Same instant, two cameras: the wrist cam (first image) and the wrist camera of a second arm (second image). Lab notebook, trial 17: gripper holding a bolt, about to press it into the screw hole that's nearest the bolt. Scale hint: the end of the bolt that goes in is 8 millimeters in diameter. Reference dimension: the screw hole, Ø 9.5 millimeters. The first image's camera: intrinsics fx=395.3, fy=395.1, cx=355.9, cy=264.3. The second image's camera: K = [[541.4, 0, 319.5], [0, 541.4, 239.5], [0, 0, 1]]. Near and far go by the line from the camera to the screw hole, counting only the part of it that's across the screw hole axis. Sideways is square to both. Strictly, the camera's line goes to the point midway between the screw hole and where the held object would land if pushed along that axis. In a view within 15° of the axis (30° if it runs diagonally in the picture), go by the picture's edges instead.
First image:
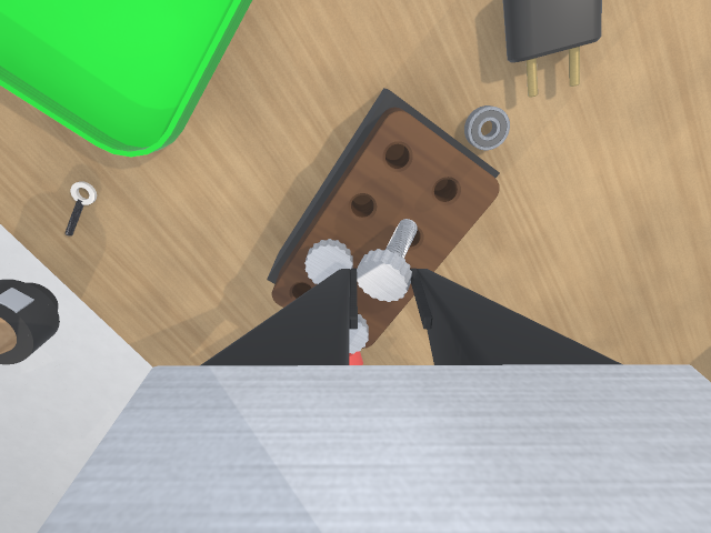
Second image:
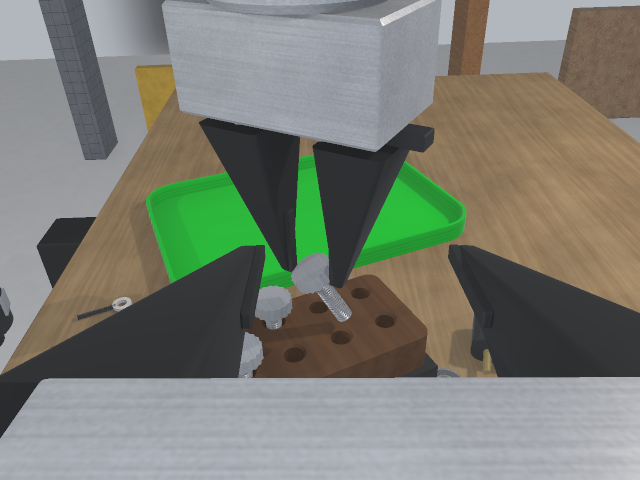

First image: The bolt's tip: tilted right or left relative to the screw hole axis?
right
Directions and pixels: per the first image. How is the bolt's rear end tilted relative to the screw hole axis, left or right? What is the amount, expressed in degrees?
left, 27°
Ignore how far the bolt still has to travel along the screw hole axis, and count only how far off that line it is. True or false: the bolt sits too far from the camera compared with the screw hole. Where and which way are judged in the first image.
False
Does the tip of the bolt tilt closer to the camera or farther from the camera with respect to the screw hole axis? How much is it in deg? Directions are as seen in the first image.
closer, 8°
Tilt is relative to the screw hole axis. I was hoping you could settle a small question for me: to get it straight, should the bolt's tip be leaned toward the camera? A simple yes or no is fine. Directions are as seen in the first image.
No
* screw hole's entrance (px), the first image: [409, 238]
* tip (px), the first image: [408, 226]
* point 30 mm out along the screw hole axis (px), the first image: [420, 268]
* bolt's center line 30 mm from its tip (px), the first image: [384, 274]
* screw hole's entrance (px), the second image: [340, 335]
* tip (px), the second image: [344, 315]
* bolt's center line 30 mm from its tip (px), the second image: [313, 274]
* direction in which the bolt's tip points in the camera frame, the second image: [0.49, 0.70, 0.53]
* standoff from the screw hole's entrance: 6.1 mm
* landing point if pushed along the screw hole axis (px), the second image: [344, 325]
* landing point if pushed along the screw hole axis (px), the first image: [406, 221]
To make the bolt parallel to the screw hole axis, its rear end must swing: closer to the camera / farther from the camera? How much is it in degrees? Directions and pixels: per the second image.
farther, 4°
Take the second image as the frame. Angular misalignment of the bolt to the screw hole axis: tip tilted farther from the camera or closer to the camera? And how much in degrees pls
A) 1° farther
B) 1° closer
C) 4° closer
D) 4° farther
D
